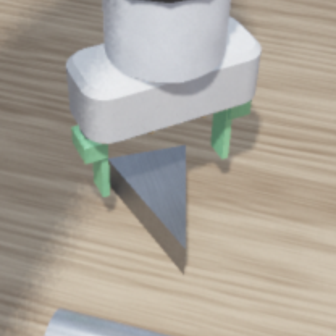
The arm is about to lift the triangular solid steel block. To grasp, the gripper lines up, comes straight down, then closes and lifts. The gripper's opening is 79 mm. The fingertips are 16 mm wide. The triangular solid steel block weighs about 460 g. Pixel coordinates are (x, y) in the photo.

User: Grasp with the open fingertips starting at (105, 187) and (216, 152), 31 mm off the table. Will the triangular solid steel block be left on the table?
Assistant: Yes
